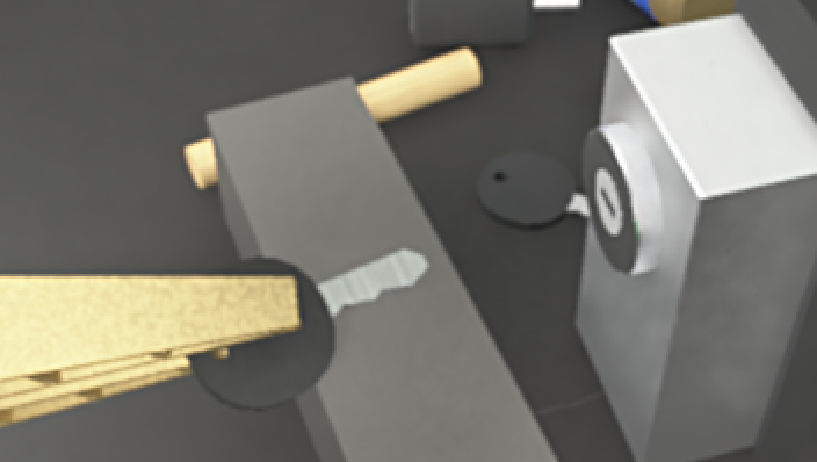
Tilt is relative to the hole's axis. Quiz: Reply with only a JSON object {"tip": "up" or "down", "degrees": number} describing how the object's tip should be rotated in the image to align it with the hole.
{"tip": "down", "degrees": 9}
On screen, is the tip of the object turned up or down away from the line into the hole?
up
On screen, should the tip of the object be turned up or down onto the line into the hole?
down
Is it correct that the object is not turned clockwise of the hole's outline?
No
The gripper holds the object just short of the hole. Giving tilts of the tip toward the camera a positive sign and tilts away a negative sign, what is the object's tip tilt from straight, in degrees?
-17°
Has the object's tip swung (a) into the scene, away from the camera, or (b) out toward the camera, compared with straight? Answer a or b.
a
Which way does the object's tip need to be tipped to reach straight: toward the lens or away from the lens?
Toward the lens, by 17°.
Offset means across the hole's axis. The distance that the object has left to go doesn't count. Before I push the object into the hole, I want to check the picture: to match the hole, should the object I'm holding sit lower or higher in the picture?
higher
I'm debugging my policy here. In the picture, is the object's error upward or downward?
Downward
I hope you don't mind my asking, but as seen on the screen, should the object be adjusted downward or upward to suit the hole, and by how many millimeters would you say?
Upward, 3.9 mm
